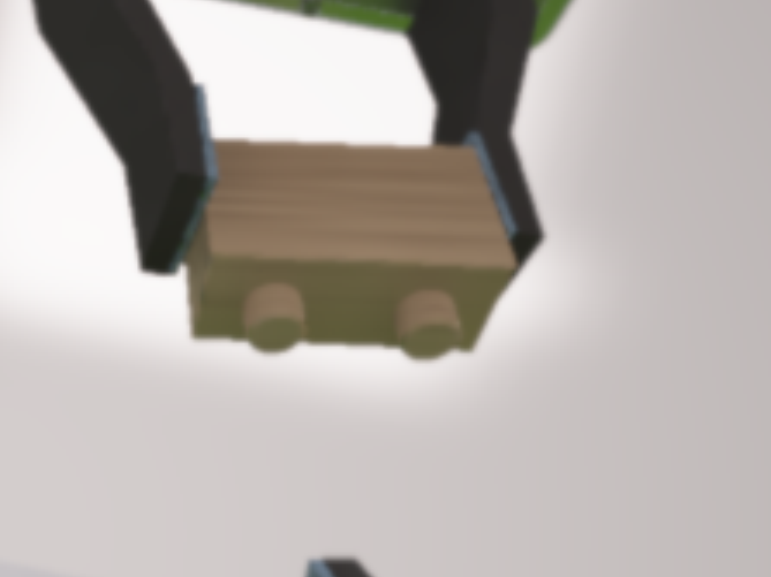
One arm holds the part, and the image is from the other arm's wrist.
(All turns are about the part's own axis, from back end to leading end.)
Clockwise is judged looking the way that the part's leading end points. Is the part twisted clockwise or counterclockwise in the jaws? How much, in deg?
clockwise, 9°
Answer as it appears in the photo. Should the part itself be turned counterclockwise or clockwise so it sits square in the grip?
clockwise
